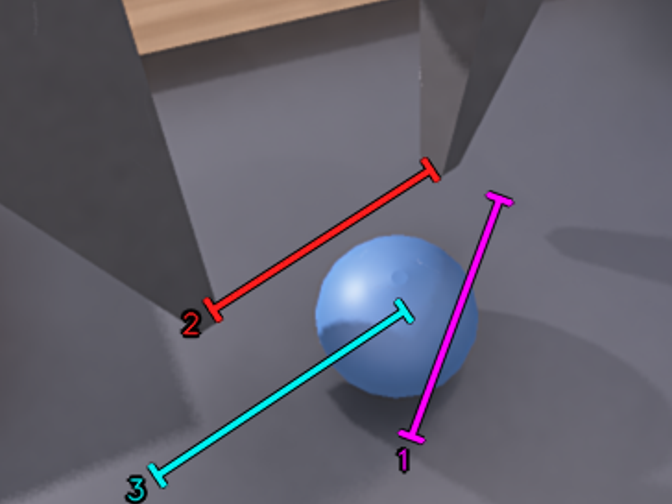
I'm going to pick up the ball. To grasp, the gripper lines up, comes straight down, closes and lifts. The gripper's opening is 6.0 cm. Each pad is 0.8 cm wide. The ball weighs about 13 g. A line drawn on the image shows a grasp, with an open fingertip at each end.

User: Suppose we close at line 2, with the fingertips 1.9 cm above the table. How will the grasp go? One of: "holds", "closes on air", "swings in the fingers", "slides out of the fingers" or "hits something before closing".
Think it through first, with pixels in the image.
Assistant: Open fingertips: [212, 309] and [430, 169]
Way in: clear.
Between the pads: nothing. They close 0.3 cm to the side of it.
Answer: closes on air
